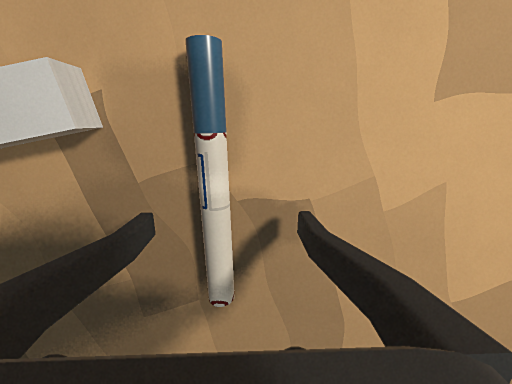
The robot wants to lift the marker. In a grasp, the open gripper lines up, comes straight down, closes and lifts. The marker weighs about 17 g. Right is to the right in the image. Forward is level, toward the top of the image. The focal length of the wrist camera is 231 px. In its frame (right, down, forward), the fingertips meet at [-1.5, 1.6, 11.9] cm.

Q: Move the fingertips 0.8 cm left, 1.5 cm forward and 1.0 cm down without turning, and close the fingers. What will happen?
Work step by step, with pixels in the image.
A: Open fingertips: [142, 189] and [280, 189]
Their height above the table: 0.9 cm
Way in: clear.
The fingers overlap it by 0.7 cm from their tips.
Width at the pads: 1.5 cm
Once gripped, the pads press on it about 5° from head-on.
Weight: about 17 g
Center of mass: [214, 189], 0.0 cm horizontally from the middle of where it's gripped
The pads can hold that.
Answer: It's held firmly, and lifts cleanly.
